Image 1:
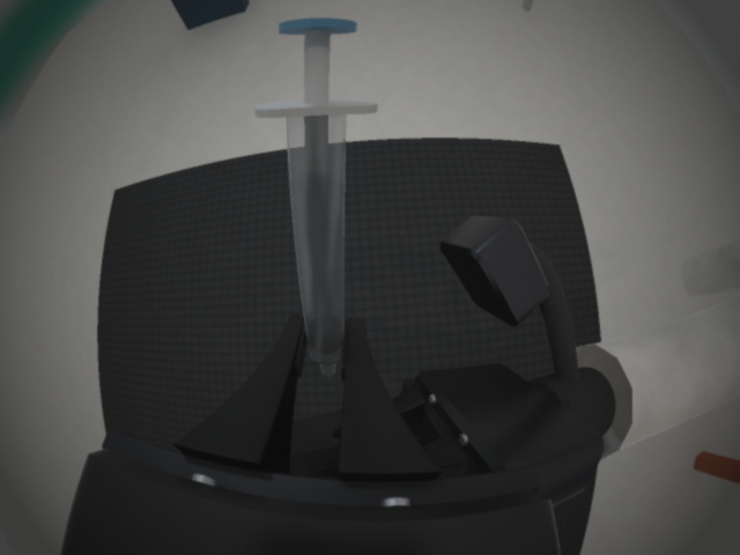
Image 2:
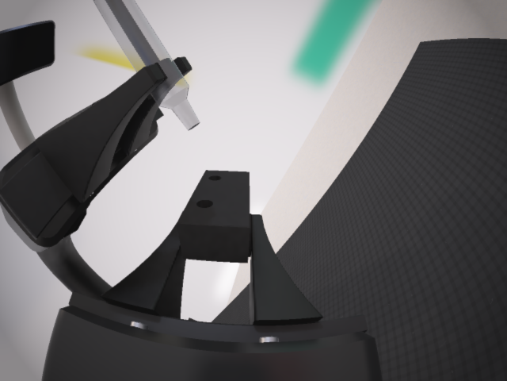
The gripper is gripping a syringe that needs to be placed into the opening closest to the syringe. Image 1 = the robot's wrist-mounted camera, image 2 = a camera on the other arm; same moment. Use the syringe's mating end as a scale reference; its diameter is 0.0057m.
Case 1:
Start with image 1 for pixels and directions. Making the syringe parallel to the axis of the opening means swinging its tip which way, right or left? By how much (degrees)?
6 degrees right
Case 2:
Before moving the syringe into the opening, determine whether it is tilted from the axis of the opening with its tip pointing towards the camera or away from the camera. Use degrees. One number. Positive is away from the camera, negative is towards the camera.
32
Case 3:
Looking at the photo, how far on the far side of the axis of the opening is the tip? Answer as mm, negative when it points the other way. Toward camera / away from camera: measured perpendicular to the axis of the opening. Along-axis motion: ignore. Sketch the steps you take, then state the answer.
Image 1: tip at (328, 370), opening at (340, 432)
Image 2: tip at (194, 126), opening at (204, 203)
Let g be the gap along the axis, d the offset away from image 1's camera, and s the offset to the right in image 1
s ≈ 3.1 mm
In image 1 it looks 21.5 mm out along the axis: 0.8 g + 0.61 d - 0.01 s = 21.5
In image 2 it looks -2.7 mm across the axis (right is positive): 0.99 d - 0.13 s = -2.7
Solving: g = 28.7 mm, d = -2.3 mm
Answer: -2.3
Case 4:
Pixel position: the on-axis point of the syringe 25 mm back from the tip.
(324, 322)
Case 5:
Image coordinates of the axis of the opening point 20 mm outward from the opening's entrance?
(325, 391)
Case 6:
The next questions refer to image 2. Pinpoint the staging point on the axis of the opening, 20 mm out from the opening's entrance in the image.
(202, 151)
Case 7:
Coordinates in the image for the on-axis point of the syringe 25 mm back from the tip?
(151, 61)
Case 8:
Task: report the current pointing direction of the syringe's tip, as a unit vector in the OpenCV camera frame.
[0.46, 0.73, 0.51]
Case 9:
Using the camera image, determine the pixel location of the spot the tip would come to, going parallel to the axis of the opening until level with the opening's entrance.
(197, 207)
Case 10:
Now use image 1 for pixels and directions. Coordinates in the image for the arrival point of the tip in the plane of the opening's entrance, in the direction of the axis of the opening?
(349, 433)
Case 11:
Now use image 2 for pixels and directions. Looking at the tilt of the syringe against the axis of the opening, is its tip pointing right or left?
Right
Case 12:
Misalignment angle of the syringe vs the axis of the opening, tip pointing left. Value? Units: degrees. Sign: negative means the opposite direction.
-32
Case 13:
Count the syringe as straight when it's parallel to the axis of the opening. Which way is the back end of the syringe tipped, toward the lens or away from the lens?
Toward the lens
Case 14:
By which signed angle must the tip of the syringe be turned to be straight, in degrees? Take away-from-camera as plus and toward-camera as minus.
-2°
